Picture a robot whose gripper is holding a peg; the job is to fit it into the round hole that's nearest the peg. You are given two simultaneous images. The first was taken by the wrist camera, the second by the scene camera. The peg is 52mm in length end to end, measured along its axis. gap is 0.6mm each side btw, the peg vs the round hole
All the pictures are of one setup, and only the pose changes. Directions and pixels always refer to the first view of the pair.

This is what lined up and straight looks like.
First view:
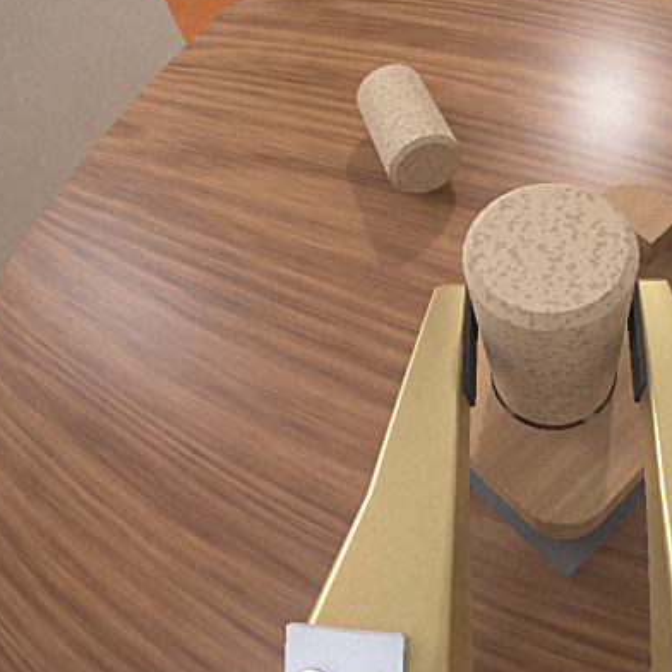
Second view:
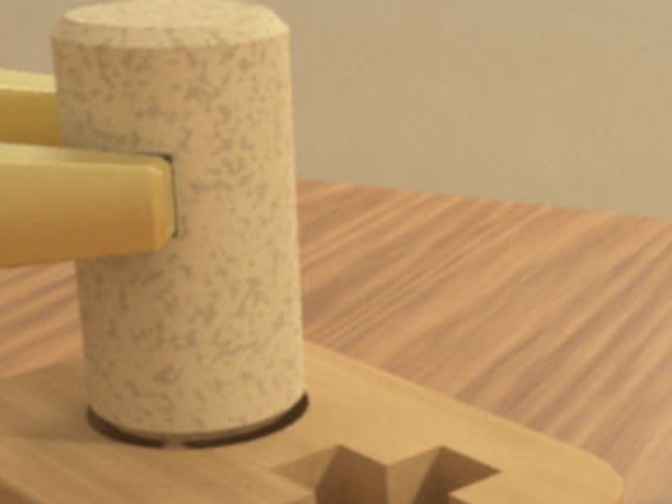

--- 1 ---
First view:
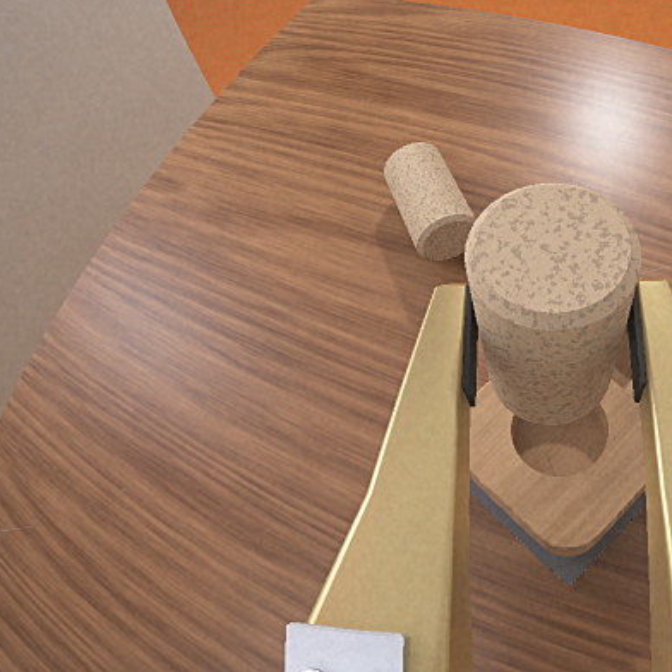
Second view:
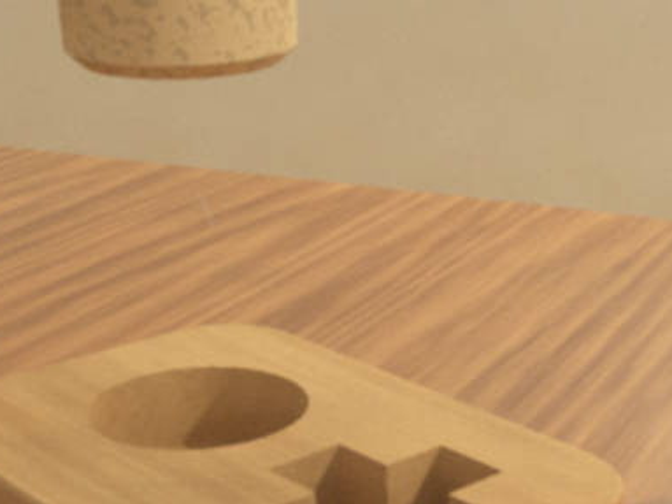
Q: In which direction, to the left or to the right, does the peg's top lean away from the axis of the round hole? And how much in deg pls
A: 1.4° right
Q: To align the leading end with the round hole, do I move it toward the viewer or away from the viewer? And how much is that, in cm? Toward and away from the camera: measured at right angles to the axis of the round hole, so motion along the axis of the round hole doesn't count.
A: 0.08 cm toward
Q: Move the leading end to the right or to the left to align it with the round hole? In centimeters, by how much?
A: 0.21 cm right
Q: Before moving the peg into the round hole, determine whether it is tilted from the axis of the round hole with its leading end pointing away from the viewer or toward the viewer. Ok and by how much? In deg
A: 0.1° away
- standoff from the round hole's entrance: 4.60 cm
